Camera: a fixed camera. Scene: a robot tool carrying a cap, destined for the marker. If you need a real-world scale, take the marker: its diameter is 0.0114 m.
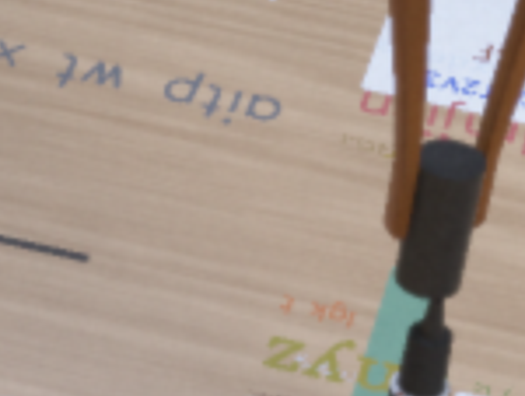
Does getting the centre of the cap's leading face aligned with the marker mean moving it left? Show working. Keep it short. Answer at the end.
Leading end at (427, 279), marker at (437, 298)
Gap along the axis ≈ 2.4 mm
Pushed straight on, it lands at (425, 288)
Its miss has a component of 13.5 px left
Scale that way ≈ 4.53 px/mm
Offset = 13.5 / 4.53 = 3.0 mm
Answer: No
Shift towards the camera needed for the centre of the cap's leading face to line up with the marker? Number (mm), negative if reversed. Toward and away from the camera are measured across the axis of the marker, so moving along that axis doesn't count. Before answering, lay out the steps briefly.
Leading end at (427, 279), marker at (437, 298)
Gap along the axis ≈ 2.4 mm
Pushed straight on, it lands at (425, 288)
Its miss has a component of 7.4 px away from the camera
Scale that way ≈ 2.69 px/mm
Offset = 7.4 / 2.69 = 2.8 mm
Answer: 2.8
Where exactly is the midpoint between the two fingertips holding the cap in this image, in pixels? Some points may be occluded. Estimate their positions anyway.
(433, 229)
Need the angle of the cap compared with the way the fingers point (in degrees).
2
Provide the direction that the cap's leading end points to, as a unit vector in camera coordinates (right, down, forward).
[-0.12, 0.76, 0.64]
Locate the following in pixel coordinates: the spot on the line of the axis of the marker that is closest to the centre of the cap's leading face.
(439, 289)
